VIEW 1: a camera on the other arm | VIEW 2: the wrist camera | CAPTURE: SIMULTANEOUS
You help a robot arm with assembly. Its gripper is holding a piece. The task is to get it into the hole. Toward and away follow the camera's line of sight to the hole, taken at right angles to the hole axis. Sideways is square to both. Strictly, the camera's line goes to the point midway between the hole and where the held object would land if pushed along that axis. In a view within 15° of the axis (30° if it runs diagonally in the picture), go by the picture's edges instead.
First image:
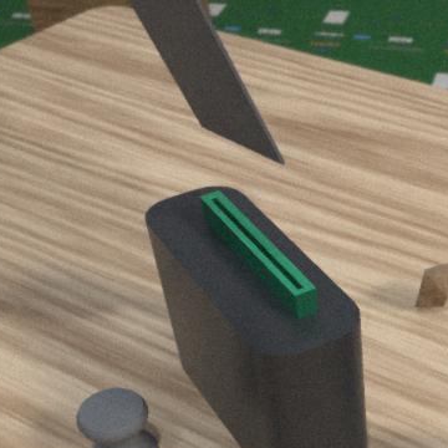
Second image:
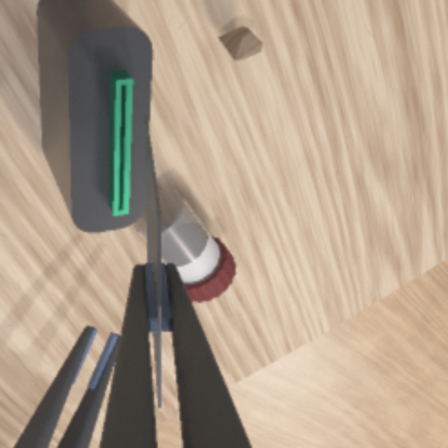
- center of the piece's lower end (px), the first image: (240, 144)
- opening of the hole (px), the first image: (254, 239)
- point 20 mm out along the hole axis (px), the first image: (244, 172)
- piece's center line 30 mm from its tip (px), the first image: (176, 28)
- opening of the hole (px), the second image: (122, 151)
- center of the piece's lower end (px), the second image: (147, 190)
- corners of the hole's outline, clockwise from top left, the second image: (122, 87), (126, 87), (123, 208), (119, 208)
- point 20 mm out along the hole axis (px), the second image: (139, 178)
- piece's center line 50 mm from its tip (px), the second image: (153, 252)
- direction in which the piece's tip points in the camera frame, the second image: [0.01, -0.43, 0.90]
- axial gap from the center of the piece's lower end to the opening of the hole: 27.7 mm
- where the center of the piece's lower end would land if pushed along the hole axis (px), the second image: (123, 151)
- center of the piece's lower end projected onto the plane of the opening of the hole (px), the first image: (254, 239)
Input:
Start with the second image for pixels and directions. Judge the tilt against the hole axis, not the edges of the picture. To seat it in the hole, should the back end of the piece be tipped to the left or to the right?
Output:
right
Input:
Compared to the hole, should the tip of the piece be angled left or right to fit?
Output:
Left.
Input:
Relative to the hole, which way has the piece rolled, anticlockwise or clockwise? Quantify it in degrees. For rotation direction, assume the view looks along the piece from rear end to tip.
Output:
anticlockwise, 1°
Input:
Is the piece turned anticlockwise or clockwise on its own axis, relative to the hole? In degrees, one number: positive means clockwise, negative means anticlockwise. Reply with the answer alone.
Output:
-1
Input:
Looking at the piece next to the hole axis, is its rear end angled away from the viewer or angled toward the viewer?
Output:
toward
